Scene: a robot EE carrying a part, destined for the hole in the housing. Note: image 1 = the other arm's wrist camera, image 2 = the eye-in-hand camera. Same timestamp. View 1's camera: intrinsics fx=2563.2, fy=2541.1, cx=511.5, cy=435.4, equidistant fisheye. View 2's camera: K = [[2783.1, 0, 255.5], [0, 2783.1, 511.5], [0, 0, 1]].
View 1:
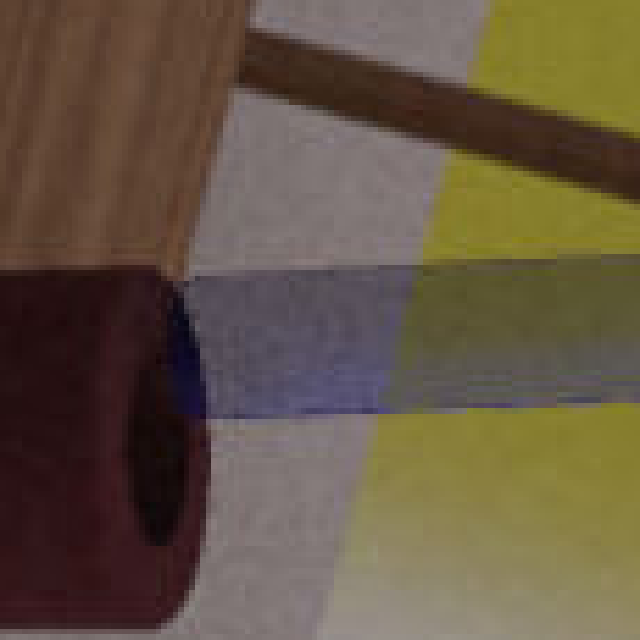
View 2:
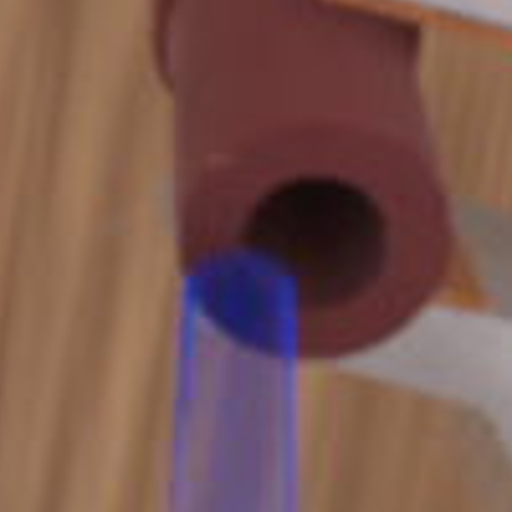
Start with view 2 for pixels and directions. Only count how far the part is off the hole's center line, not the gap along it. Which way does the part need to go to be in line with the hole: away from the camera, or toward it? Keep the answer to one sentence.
It needs to go toward the camera.
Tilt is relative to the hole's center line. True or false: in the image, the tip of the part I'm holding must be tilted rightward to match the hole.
False
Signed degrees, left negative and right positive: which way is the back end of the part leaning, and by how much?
-3°
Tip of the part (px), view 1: (184, 349)
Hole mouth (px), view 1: (158, 447)
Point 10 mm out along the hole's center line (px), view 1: (330, 444)
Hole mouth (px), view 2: (314, 243)
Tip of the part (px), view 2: (237, 294)
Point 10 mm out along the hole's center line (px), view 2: (322, 304)
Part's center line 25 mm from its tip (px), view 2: (232, 463)
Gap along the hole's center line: 0.3 mm
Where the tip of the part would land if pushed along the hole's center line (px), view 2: (237, 292)
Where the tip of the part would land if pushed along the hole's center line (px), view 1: (179, 349)
